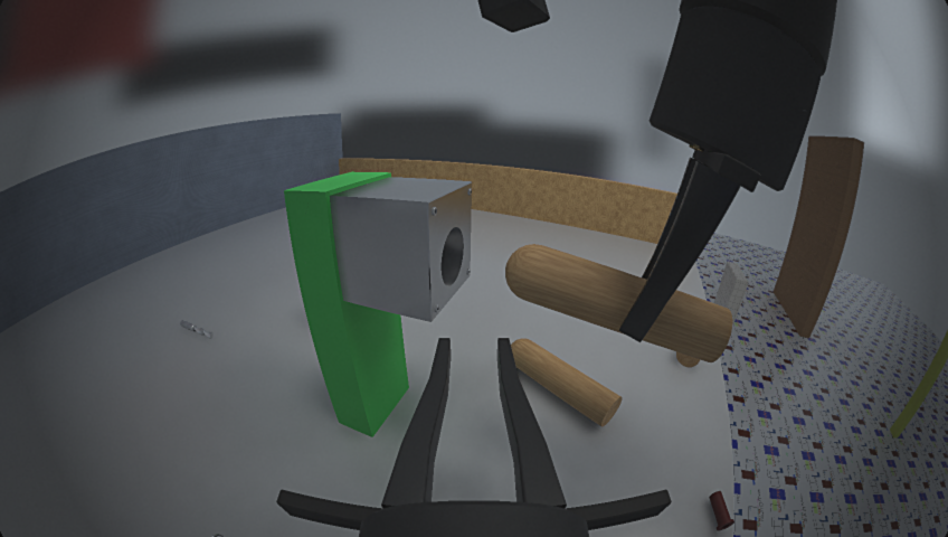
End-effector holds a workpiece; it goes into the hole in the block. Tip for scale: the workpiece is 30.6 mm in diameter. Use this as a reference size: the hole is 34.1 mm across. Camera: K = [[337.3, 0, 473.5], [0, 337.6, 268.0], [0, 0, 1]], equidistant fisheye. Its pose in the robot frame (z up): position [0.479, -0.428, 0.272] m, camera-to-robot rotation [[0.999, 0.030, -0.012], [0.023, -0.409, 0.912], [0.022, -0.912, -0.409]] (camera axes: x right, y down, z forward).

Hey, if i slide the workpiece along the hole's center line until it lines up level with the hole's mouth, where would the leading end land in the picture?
(452, 255)
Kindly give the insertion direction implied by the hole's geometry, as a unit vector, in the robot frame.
[-0.95, 0.30, 0.00]
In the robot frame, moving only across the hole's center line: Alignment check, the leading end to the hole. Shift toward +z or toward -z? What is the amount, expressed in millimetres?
0.9 mm -z
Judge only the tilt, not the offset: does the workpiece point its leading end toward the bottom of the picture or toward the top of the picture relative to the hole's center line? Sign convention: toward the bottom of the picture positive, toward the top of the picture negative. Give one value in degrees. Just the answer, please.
-9
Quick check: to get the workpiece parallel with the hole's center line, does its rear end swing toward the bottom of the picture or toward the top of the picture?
up
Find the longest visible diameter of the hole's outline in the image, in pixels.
60
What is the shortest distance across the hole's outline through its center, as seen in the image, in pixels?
21
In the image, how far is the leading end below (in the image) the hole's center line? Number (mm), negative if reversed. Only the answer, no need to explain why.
-0.4
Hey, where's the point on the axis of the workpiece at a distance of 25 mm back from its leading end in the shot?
(551, 278)
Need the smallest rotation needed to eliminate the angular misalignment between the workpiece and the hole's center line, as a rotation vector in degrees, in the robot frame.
[-2, -8, 4]
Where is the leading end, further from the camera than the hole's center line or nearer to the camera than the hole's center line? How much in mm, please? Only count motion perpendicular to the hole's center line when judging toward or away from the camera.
1.5 mm nearer
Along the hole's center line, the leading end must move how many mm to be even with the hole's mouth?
31.9 mm
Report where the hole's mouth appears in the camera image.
(453, 256)
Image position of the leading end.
(507, 264)
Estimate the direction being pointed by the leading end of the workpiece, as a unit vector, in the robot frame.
[-0.92, 0.37, 0.14]
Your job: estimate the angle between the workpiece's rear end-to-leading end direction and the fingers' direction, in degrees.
84
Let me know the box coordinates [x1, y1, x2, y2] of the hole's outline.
[441, 227, 463, 286]
